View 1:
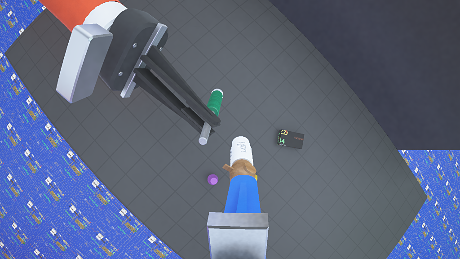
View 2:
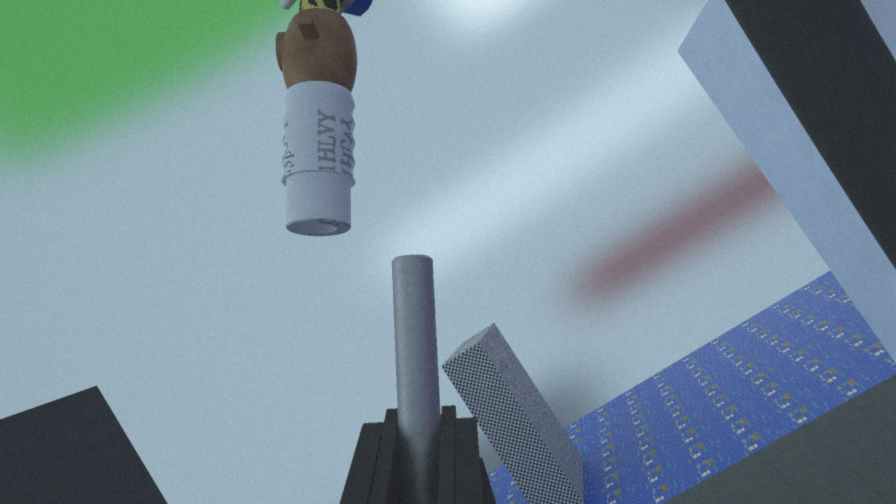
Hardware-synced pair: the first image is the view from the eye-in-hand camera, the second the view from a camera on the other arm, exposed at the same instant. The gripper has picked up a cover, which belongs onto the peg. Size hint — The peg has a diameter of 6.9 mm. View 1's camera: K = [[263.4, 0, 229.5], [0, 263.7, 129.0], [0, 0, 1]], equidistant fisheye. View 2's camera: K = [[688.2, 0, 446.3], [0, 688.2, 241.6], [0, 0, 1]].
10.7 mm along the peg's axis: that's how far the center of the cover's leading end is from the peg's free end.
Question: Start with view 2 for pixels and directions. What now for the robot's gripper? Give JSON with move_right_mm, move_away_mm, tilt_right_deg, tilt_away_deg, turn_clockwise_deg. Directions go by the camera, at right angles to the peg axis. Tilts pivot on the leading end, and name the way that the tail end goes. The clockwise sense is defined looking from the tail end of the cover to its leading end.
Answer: {"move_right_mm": 16.8, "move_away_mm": -25.3, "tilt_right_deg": -1, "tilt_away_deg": -3, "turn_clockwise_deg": 0}
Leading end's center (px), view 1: (240, 143)
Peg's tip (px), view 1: (202, 141)
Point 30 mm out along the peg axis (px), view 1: (196, 161)
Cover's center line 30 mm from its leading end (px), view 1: (242, 167)
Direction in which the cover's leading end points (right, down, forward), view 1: [0.01, -0.46, 0.89]
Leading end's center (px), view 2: (318, 228)
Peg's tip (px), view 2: (412, 257)
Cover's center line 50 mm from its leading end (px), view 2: (320, 9)
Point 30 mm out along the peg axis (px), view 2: (404, 87)
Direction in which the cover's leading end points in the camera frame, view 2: [0.04, 0.97, -0.24]
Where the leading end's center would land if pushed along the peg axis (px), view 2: (319, 281)
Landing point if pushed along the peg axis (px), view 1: (240, 137)

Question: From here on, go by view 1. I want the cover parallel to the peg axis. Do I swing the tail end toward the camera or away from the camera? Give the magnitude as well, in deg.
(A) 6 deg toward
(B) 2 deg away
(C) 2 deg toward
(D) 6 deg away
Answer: C

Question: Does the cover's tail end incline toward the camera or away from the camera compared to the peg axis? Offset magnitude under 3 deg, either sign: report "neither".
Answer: neither
